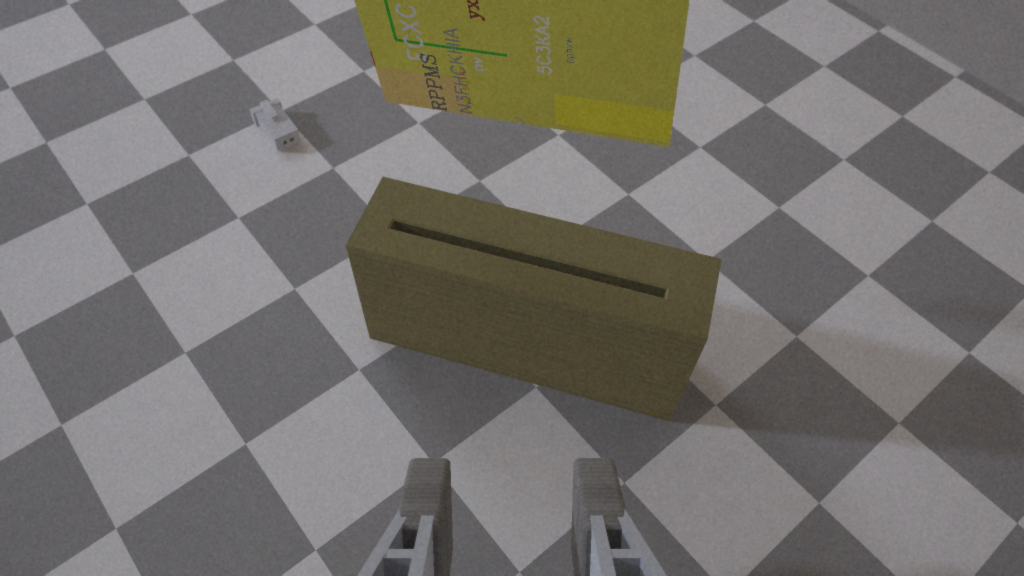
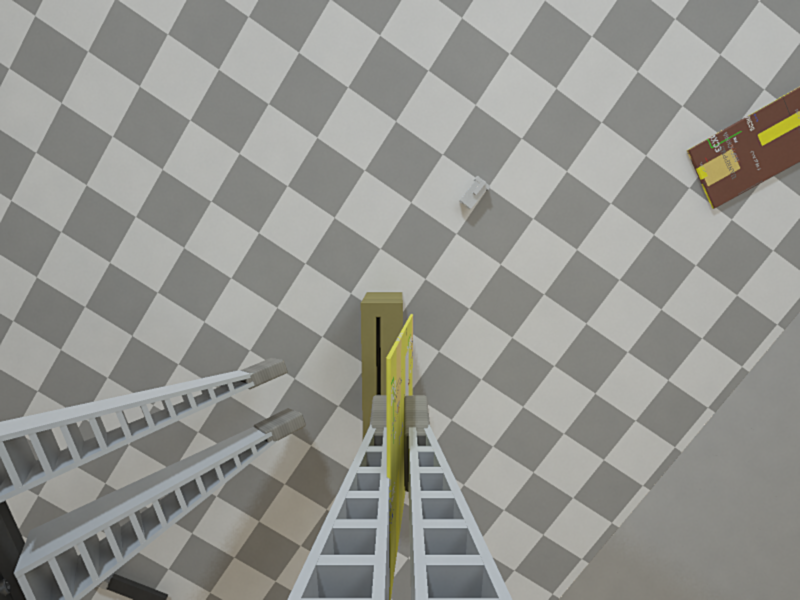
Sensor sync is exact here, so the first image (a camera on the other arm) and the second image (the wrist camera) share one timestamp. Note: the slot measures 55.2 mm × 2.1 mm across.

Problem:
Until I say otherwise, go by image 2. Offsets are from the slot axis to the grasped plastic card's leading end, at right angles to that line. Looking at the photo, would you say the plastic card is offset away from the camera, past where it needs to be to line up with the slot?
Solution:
No
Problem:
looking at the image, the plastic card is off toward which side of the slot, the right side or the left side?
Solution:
the right side
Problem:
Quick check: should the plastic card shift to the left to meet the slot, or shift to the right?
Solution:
It should shift to the left.
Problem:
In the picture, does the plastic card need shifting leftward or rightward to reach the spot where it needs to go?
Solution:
It needs shifting leftward.
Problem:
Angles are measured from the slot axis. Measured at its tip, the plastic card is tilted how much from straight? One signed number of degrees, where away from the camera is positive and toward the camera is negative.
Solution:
+5°
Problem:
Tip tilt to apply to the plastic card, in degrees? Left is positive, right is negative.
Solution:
+5°
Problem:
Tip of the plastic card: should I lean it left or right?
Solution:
Left.
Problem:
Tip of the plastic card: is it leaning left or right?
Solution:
Right.
